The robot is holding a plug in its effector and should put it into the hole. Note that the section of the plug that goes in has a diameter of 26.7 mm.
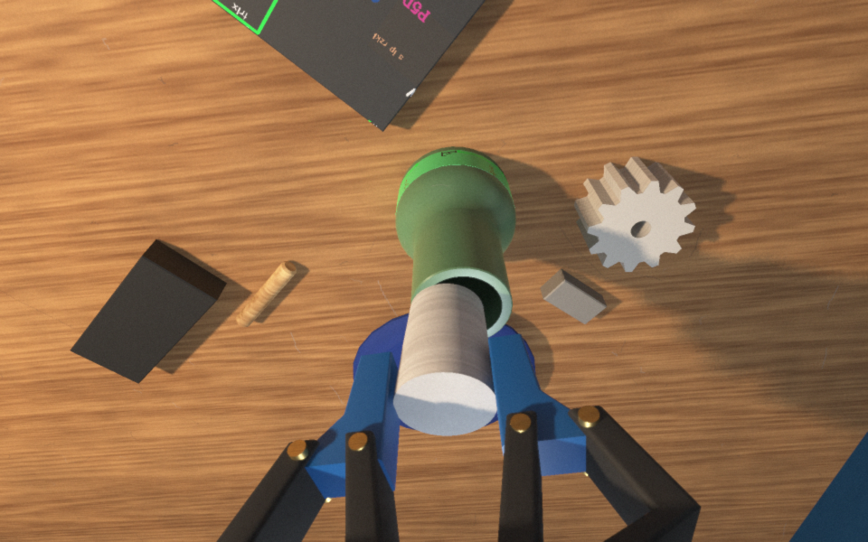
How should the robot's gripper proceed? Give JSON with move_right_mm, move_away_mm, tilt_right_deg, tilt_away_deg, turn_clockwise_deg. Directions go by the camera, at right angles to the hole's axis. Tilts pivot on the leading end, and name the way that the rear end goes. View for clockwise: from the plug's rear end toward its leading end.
{"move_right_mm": 5.0, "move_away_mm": -0.4, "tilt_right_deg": 2, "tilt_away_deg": -2, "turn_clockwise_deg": 0}
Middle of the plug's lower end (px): [446, 311]
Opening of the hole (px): [461, 308]
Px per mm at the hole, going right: 3.0
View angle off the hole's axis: 41°
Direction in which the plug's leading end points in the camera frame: [0.03, -0.62, 0.78]

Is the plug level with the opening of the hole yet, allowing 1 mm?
Yes
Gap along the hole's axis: 0.7 mm
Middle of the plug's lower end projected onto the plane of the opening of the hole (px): [446, 310]
